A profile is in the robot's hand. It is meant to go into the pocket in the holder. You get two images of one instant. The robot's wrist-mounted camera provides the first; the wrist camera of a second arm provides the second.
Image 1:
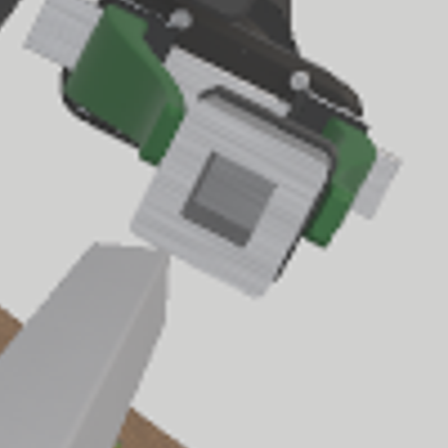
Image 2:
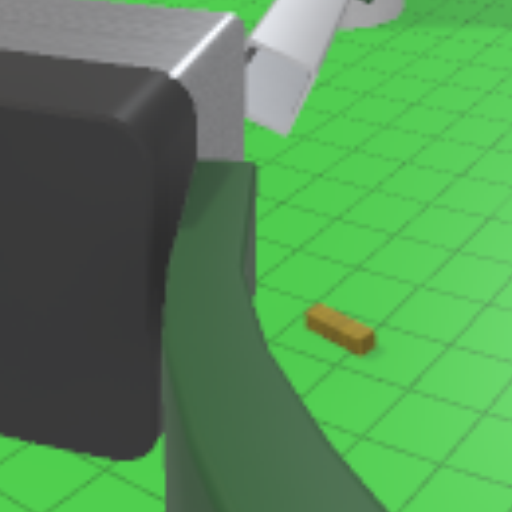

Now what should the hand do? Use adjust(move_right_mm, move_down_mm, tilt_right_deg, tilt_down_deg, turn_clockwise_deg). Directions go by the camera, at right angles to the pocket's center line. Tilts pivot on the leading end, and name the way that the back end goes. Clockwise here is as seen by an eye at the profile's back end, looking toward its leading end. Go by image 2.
adjust(-4.6, -9.6, 3, -2, 23)
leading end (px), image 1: [127, 285]
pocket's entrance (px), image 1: [228, 200]
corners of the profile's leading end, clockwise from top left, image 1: [90, 242], [170, 249], [165, 327], [85, 319]
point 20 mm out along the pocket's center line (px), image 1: [214, 215]
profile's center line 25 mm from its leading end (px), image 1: [96, 337]
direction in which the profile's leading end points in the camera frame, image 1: [0.00, 0.02, 1.00]
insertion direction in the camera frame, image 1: [0.03, 0.07, 1.00]
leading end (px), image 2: [267, 87]
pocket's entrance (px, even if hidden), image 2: [117, 125]
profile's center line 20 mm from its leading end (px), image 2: [289, 47]
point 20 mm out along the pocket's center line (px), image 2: [179, 63]
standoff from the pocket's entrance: 42.1 mm
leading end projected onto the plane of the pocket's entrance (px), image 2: [169, 225]
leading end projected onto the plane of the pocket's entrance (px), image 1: [172, 238]
